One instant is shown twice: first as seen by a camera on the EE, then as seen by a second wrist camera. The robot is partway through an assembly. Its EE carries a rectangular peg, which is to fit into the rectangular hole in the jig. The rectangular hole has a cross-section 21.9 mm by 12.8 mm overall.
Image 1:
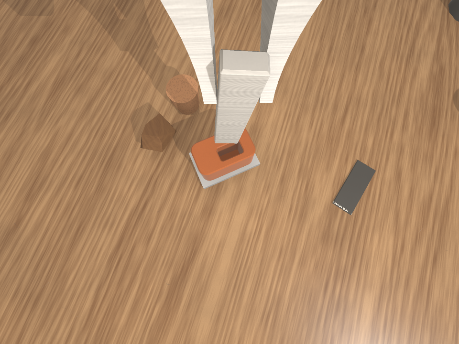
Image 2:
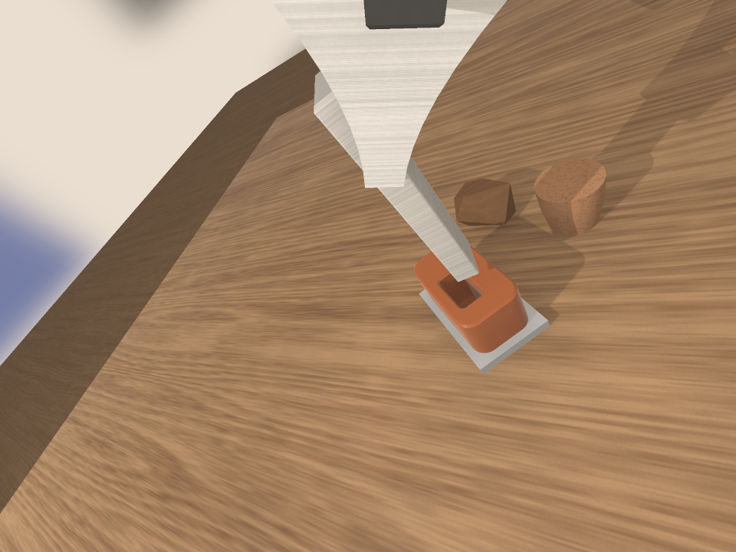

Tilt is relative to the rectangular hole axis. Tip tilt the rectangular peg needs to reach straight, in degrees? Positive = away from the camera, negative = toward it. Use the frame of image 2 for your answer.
-4.9°
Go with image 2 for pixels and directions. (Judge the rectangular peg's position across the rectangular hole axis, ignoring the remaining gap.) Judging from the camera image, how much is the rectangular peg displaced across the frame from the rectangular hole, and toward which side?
7.1 mm toward the right
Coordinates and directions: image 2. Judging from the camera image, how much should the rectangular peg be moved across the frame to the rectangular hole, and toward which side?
7.1 mm toward the left
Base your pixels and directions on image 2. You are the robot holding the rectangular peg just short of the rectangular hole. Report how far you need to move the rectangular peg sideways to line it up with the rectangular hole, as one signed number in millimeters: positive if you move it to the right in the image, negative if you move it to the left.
-7.1 mm
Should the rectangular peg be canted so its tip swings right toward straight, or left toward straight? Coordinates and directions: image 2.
Left
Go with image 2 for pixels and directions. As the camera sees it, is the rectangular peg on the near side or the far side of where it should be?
the far side
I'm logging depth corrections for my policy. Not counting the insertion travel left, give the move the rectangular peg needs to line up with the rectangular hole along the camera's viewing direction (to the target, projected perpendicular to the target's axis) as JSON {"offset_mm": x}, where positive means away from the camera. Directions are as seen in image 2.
{"offset_mm": -1.8}
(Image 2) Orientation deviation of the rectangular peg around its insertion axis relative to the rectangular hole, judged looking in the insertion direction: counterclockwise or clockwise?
clockwise
